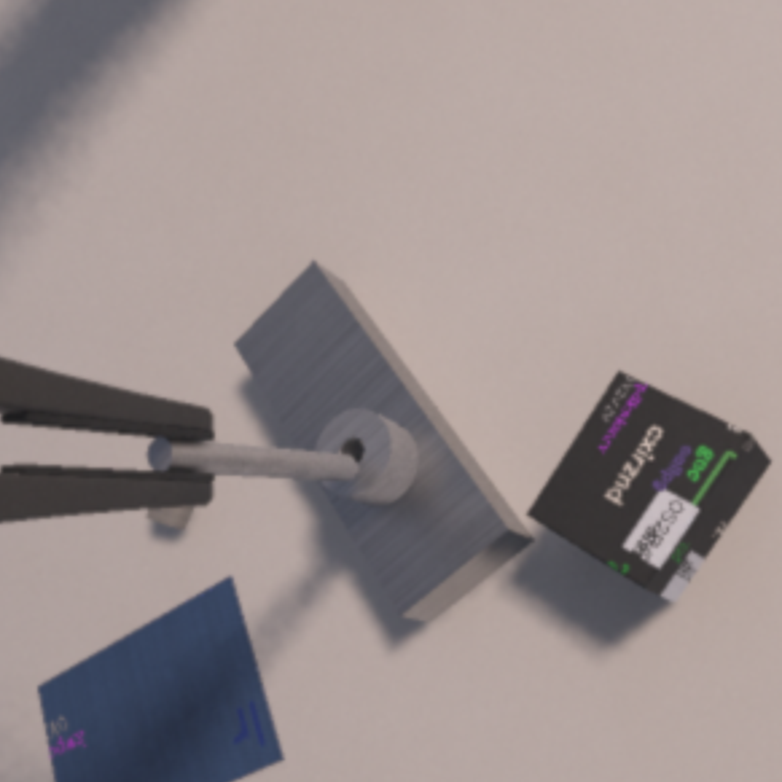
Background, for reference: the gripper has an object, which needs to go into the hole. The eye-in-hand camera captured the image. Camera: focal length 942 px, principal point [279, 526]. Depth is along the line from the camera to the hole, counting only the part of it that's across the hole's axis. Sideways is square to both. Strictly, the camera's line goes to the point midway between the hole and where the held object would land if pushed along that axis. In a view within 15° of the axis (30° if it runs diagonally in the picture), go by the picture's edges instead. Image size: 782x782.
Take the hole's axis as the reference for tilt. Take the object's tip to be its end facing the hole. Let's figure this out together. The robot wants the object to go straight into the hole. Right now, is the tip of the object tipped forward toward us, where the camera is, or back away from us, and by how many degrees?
Back away from us, 5 degrees.
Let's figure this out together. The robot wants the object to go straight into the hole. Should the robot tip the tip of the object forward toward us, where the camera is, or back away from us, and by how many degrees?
Forward toward us, 5 degrees.
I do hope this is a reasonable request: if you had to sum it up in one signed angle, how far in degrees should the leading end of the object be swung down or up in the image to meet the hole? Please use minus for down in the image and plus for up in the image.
-10°
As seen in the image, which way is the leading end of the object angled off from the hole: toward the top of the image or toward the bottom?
top
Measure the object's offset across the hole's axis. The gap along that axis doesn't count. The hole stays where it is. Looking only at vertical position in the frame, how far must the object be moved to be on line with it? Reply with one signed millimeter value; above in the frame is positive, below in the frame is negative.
+3.4 mm
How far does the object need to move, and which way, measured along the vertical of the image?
3.4 mm toward the top
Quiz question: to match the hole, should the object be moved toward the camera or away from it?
Away from it
